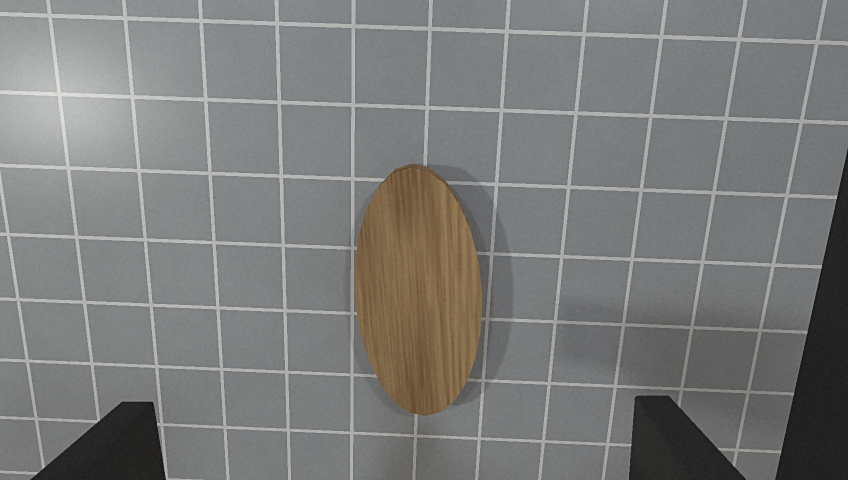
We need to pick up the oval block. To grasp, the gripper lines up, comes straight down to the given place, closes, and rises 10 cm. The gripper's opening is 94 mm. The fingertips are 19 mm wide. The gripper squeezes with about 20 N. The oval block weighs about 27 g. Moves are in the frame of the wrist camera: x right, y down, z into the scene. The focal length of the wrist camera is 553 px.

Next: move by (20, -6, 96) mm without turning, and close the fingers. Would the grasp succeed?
Yes.

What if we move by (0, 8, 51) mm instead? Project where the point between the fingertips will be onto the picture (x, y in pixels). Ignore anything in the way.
(402, 407)

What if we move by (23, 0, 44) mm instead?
(485, 384)

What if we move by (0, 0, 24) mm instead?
(398, 405)

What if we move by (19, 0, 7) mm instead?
(484, 430)

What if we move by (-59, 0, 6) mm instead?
(114, 431)
